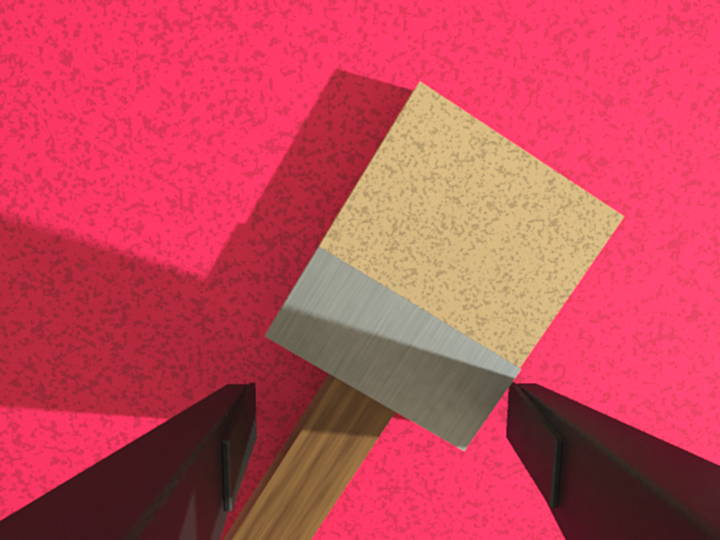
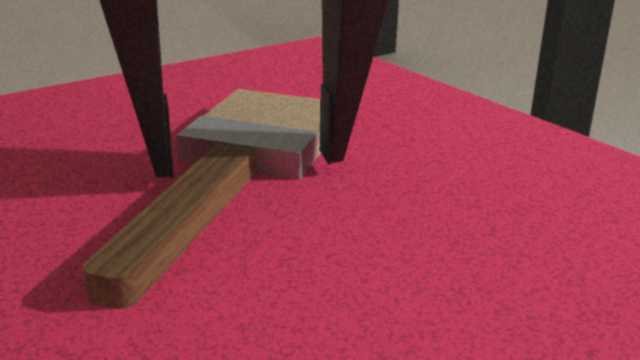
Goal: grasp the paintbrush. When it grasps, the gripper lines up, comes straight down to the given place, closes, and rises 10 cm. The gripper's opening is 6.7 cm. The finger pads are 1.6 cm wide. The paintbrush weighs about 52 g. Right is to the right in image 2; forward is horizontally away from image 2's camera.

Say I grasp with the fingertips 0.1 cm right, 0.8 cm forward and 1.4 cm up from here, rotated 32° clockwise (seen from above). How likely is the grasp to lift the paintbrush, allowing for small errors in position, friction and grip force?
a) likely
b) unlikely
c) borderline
b
